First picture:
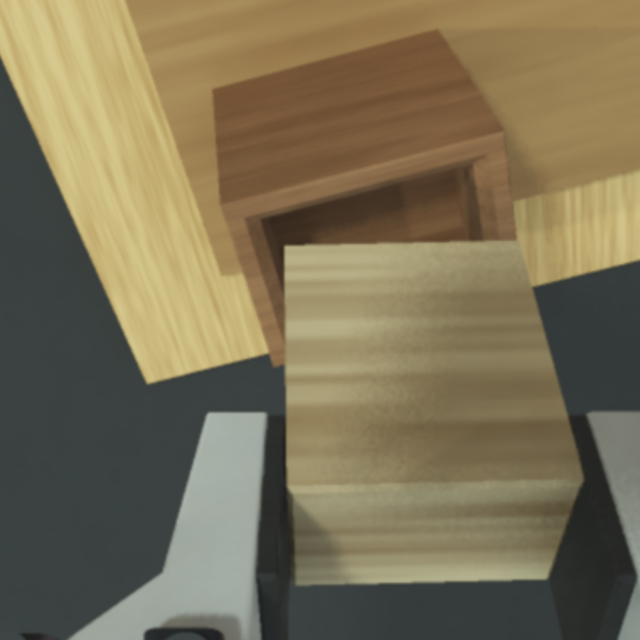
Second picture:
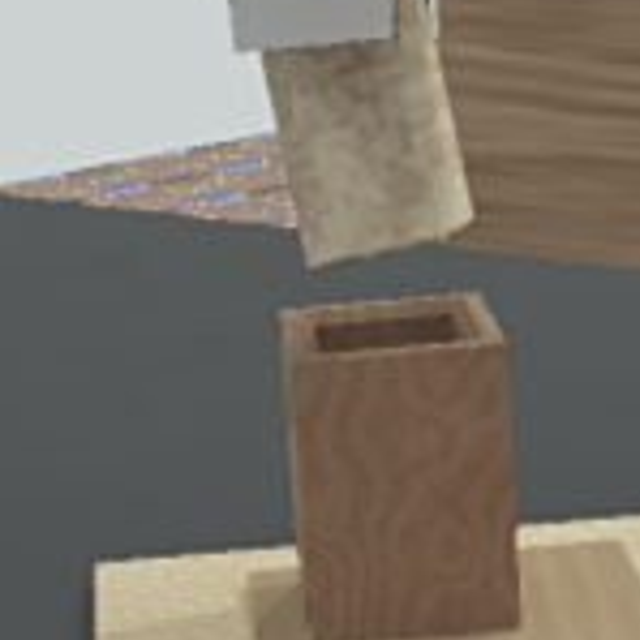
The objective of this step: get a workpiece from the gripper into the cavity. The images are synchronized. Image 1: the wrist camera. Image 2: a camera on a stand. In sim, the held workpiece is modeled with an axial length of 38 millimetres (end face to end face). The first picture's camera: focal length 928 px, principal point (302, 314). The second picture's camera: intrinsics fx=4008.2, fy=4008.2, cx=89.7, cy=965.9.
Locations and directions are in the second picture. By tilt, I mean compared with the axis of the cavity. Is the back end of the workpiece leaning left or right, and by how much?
Left, 9°

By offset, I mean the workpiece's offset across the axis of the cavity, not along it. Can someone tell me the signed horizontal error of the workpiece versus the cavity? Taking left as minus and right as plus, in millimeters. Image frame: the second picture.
+1.4 mm

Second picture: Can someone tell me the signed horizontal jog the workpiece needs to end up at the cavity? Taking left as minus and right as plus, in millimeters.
-1.4 mm

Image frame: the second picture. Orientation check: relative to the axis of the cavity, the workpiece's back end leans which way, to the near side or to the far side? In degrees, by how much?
6° to the far side

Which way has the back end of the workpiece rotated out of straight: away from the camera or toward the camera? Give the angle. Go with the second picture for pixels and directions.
Away from the camera, 6°

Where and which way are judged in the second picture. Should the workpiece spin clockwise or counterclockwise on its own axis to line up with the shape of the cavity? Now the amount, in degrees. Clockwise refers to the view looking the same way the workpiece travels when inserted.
12° counterclockwise
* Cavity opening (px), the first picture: (381, 258)
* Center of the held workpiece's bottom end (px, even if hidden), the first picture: (396, 295)
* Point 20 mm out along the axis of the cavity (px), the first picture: (407, 339)
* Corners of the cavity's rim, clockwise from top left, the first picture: (261, 225), (476, 170), (492, 289), (295, 339)
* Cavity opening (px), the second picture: (388, 325)
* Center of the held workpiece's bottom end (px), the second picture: (392, 245)
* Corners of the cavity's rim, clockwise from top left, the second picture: (311, 313), (452, 300), (470, 338), (321, 351)
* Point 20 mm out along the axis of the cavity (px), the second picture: (379, 189)
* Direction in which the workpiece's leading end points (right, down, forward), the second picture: [0.24, 0.95, 0.20]
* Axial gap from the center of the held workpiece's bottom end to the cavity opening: 1.18 cm
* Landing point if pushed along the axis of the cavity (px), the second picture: (398, 324)
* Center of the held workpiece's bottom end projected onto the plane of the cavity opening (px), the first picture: (381, 250)
